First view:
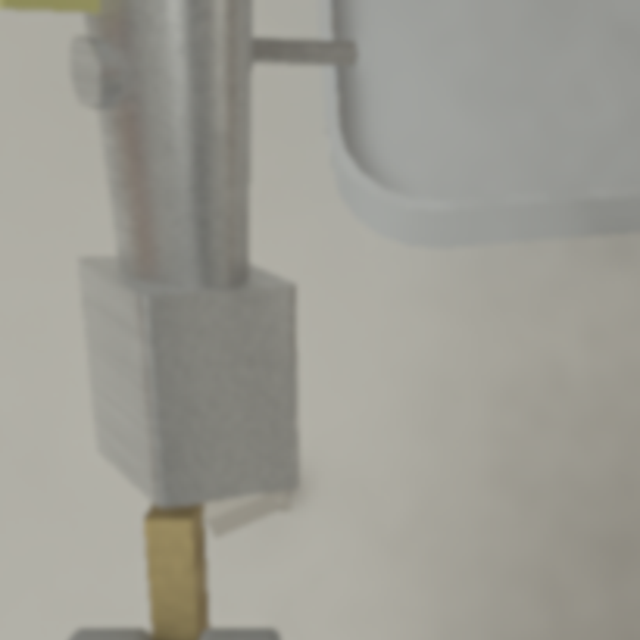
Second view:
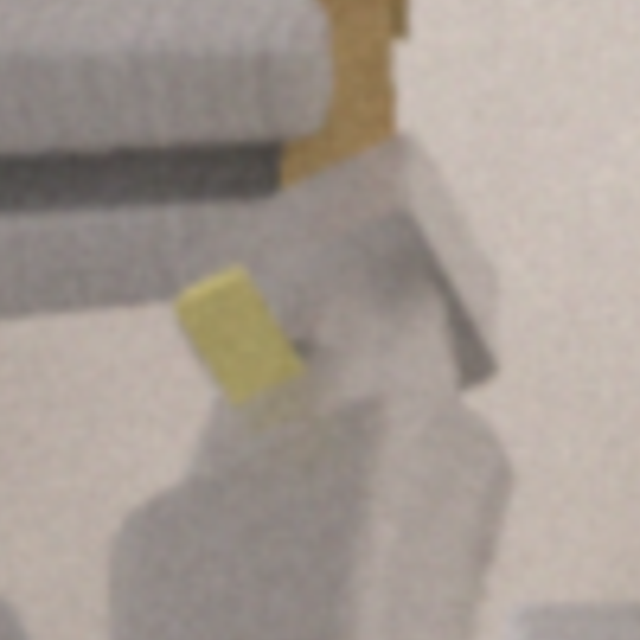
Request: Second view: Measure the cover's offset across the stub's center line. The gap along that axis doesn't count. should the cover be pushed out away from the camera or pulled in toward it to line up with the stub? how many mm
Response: pulled in toward the camera, 1.7 mm
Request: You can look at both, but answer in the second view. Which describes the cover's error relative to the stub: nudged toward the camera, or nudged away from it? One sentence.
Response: It's nudged away from the camera.
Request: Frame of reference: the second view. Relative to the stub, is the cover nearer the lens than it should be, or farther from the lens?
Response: Farther
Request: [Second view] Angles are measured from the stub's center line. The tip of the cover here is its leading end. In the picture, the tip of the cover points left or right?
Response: right
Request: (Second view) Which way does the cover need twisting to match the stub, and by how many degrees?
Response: Clockwise, 28°
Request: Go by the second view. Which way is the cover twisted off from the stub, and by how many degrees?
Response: Counterclockwise, 28°
